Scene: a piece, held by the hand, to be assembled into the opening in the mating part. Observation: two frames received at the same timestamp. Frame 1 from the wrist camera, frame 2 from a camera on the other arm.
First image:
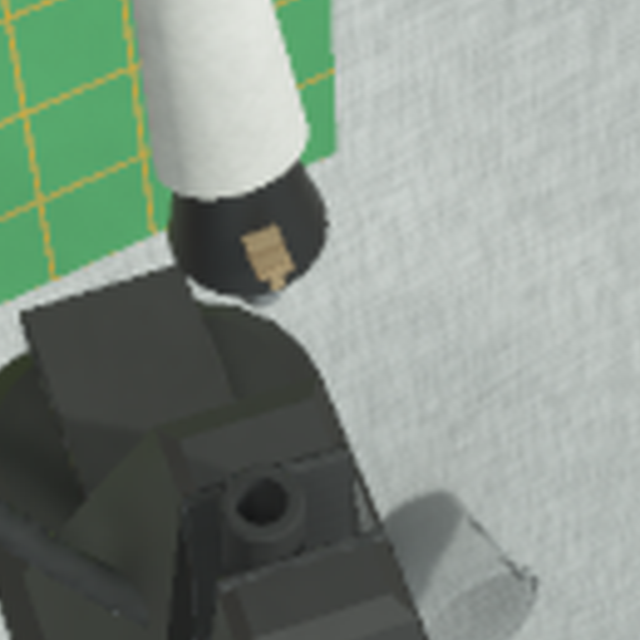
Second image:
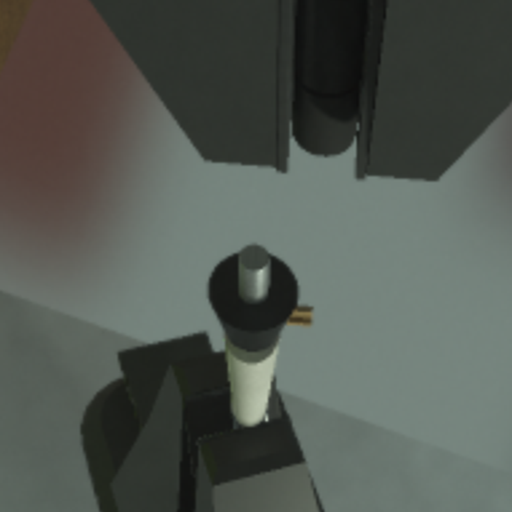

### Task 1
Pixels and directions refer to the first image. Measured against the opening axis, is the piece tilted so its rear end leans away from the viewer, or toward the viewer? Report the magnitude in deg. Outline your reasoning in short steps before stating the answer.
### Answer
If it were straight, the piece would be seen about 31° from end-on
It's seen about 31° from end-on
Its rear end leans 31 - 31 = 0°
Answer: 0°
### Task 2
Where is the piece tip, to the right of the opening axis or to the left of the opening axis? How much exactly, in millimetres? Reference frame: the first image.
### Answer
Right, 0.4 mm
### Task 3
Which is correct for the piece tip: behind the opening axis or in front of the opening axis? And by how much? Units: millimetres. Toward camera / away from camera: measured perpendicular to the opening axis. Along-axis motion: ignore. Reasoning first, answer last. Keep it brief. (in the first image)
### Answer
The first image: leading end at (260, 286), opening at (261, 501)
The second image: leading end at (254, 257), opening at (323, 133)
Let g be the gap along the axis, d the offset away from the first image's camera, and s the offset to the right in the first image
s ≈ 0.4 mm
In the first image it looks 16.4 mm out along the axis: 0.44 g + 0.9 d = 16.4
In the second image it looks 15.5 mm out along the axis: 0.65 g + 0.23 d + 0.73 s = 15.5
Solving: g = 20.5 mm, d = 8.2 mm
Answer: Behind, 8.2 mm
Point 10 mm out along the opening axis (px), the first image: (259, 445)
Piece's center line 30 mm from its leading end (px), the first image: (210, 51)
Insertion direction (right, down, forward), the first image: [-0.02, 0.37, 0.93]
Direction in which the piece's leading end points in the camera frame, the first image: [0.08, 0.36, 0.93]
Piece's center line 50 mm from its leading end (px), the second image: (249, 416)
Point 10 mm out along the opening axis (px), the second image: (320, 189)
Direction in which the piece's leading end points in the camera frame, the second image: [0.13, -0.29, -0.95]
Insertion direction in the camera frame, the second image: [0.10, -0.38, -0.92]
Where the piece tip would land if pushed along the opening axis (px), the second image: (253, 147)
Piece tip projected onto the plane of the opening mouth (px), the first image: (263, 414)
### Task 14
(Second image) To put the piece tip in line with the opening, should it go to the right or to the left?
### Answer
Right
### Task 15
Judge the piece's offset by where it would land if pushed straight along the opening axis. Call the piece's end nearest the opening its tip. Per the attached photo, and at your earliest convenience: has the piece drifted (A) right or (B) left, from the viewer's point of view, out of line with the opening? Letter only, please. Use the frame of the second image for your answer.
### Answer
B
